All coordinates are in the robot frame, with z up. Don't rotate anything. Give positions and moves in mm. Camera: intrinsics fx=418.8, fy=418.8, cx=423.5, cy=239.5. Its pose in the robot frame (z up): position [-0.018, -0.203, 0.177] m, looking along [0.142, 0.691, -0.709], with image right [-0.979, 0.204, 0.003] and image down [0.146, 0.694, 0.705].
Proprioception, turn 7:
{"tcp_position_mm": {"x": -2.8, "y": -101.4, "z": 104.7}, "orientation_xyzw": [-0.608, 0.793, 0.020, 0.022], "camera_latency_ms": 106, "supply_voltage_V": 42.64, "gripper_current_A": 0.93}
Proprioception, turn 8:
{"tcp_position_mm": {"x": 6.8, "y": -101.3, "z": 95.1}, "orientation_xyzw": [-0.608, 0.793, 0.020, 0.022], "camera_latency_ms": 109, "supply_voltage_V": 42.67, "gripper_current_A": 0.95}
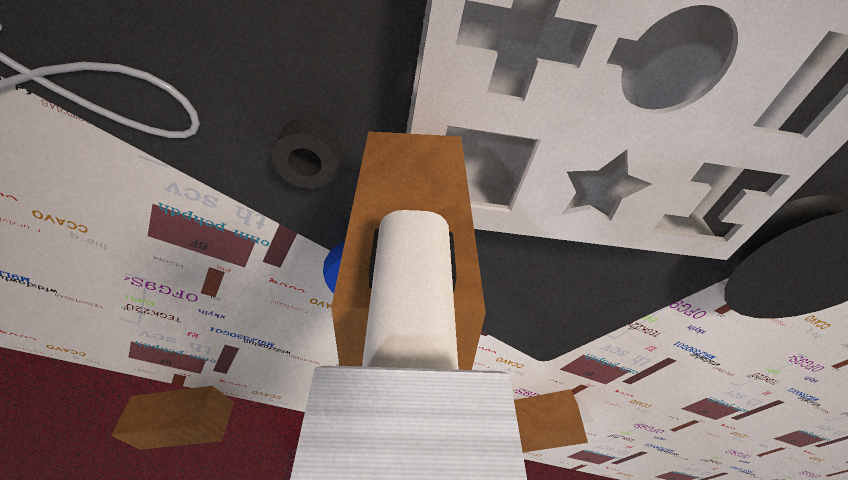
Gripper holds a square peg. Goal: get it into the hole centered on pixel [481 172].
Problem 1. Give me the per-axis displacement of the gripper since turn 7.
{"x": 9.6, "y": 0.1, "z": -9.6}

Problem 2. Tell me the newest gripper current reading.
0.95 A
